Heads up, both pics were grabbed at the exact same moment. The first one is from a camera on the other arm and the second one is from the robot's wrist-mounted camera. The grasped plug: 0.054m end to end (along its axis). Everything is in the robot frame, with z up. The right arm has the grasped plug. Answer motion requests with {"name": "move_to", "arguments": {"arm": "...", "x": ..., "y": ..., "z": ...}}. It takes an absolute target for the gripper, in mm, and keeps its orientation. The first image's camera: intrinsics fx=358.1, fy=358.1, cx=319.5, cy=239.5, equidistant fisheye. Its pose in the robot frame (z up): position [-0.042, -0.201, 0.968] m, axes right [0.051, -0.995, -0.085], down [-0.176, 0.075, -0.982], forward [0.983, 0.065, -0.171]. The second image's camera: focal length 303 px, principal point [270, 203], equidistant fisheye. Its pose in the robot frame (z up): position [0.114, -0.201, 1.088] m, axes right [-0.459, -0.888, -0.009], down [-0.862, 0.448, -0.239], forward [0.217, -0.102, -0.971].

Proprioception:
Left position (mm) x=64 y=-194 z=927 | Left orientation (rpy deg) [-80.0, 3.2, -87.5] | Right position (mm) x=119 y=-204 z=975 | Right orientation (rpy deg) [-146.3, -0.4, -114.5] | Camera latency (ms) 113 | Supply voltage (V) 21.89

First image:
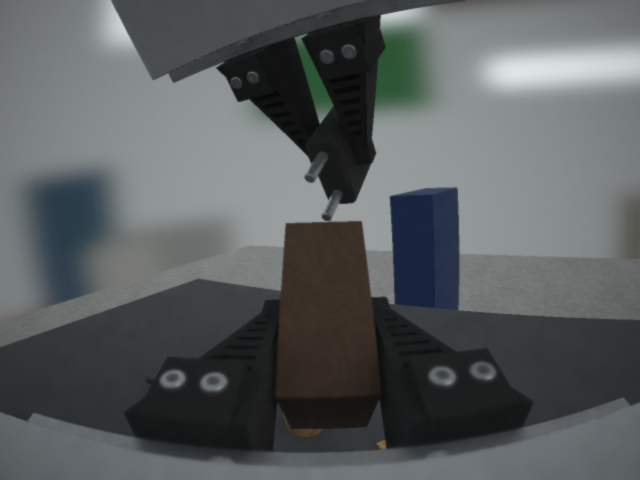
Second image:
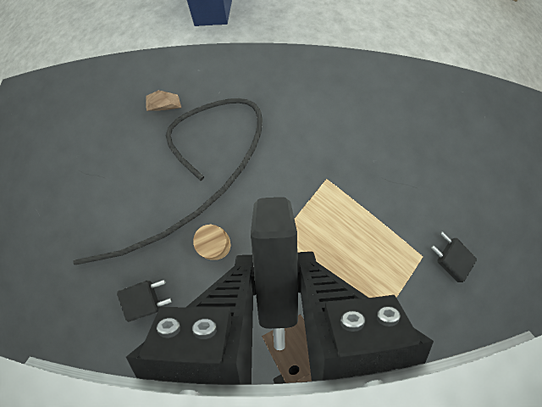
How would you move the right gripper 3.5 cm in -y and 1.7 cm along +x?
{"name": "move_to", "arguments": {"arm": "right", "x": 136, "y": -239, "z": 975}}

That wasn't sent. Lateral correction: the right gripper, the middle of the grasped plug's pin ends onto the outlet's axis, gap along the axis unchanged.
{"name": "move_to", "arguments": {"arm": "right", "x": 121, "y": -200, "z": 972}}
